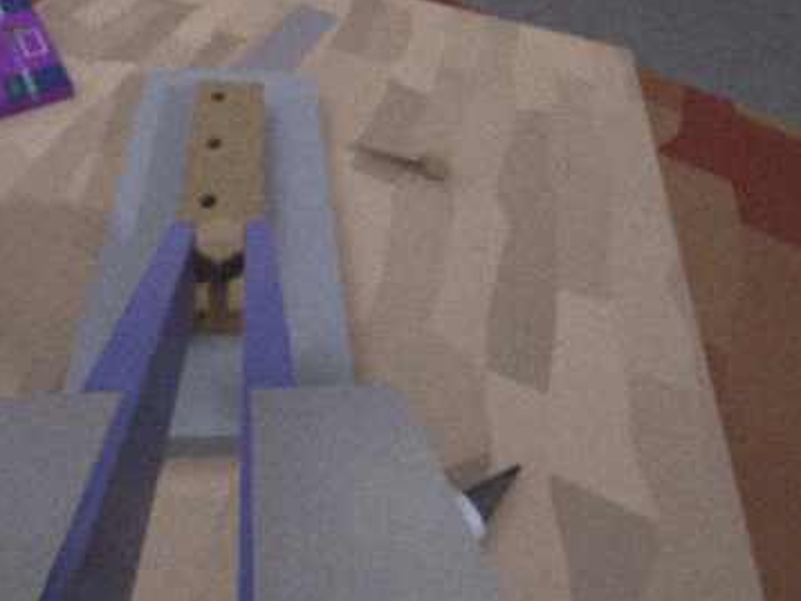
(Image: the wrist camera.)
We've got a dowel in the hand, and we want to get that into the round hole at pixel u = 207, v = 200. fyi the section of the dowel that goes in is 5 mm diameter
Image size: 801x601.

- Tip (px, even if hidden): x=216, y=325
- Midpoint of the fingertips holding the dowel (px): x=221, y=264
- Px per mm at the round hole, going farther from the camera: 2.5
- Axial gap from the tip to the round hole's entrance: 3 mm
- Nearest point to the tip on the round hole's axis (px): x=207, y=193
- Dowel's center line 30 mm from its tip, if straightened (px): x=216, y=255
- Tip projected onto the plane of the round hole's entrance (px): x=216, y=331
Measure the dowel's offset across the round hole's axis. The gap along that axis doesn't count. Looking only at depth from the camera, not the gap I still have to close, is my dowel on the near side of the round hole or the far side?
It's on the near side.
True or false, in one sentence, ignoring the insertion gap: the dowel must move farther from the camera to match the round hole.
True, it must move farther from the camera.
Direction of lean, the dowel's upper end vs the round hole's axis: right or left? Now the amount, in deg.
Right, 2°
